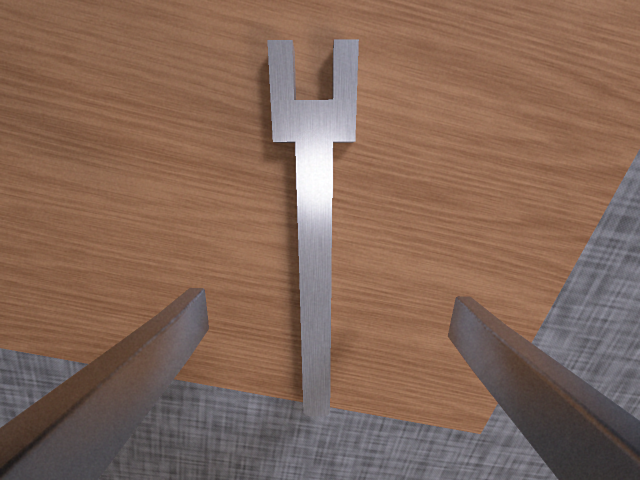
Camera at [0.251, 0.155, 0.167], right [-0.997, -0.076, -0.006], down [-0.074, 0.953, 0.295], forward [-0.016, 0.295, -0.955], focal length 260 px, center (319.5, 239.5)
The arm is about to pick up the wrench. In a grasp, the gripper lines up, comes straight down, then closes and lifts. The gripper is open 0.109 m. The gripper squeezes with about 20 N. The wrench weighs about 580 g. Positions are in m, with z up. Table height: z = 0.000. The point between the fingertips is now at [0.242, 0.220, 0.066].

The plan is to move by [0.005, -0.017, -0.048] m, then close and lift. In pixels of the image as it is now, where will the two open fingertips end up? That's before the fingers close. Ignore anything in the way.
[230, 240] and [411, 246]

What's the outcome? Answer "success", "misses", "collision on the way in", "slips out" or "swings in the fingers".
misses
